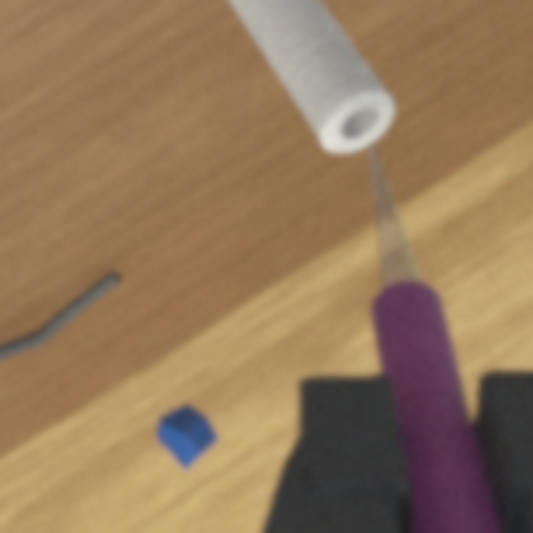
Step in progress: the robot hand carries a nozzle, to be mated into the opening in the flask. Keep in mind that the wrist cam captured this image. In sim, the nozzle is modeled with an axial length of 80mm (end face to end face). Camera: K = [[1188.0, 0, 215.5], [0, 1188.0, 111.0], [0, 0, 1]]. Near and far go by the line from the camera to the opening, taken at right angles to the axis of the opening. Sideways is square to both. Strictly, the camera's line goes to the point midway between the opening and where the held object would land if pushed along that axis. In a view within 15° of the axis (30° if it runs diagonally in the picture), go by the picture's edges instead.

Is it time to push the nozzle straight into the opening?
Not yet. Swing the nozzle's tail end 12° right and 27° to the far side, pivoting on its tip. Shift the nozzle 1 mm to the near side. Then push it straight in.
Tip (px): [372, 146]
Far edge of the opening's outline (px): [366, 134]
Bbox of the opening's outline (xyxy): [339, 107, 379, 140]
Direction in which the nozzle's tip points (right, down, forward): [0.00, -0.50, 0.87]
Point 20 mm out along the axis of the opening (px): [426, 220]
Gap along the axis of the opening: 4 mm
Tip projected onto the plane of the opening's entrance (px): [360, 130]
